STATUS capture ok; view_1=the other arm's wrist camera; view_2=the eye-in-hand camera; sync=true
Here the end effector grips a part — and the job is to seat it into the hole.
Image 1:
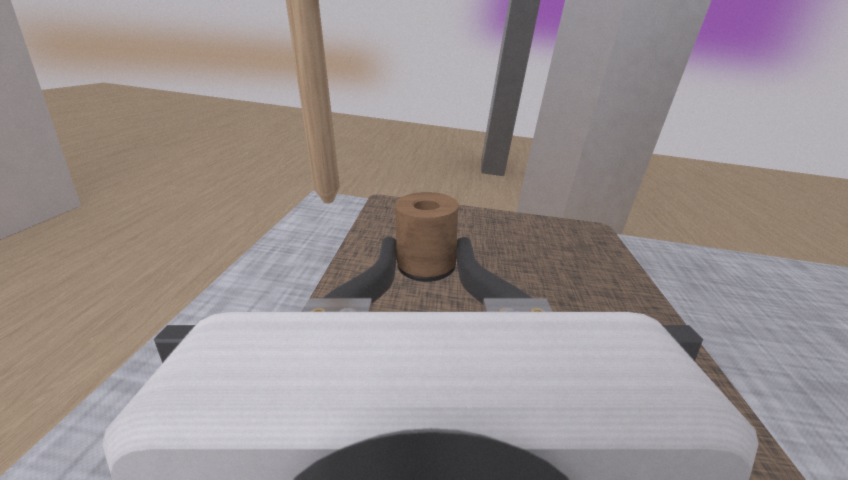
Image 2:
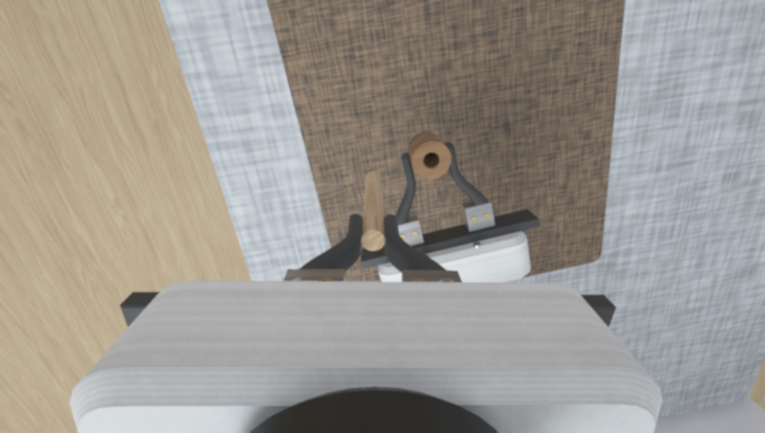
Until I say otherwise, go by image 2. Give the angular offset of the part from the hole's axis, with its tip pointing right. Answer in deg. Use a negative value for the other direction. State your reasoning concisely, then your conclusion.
Tip at (373, 175)
50 mm back along its center line: (373, 210)
If it were straight, that would be at (373, 210)
The difference has a component of 0.4 px left
At about 2.22 px/mm, that's 0.4 / 2.22 = 0.2 mm
Its tail end leans asin(0.2 / 50) = 0° that way
Final answer: 0

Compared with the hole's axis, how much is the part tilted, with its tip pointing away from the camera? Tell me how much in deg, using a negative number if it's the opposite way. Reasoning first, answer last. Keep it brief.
If it were straight, the part would be seen about 18° from end-on
It's seen about 18° from end-on
Its tail end leans 18 - 18 = 0°
Final answer: 0
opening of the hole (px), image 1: (426, 203)
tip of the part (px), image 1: (328, 201)
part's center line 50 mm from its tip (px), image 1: (307, 41)
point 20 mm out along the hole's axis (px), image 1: (426, 147)
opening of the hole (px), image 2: (431, 160)
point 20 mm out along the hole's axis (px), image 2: (437, 171)
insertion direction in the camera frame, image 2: [-0.02, -0.42, 0.91]
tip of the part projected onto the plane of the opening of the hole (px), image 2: (373, 175)
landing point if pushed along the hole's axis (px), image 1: (328, 203)

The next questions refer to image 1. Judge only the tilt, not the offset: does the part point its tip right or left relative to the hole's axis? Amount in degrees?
0°

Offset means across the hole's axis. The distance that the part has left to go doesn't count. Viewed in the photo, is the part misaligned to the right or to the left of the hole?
Left

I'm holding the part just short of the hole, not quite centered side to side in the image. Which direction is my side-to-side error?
Leftward.
